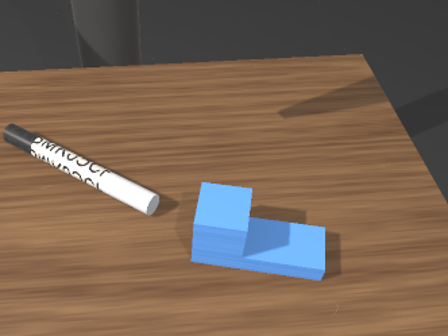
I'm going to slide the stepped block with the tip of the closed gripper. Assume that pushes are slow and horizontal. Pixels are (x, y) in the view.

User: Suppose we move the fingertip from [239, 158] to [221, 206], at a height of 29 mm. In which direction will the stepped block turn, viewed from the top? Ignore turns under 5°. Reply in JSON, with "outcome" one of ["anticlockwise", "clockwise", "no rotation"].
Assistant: {"outcome": "anticlockwise"}
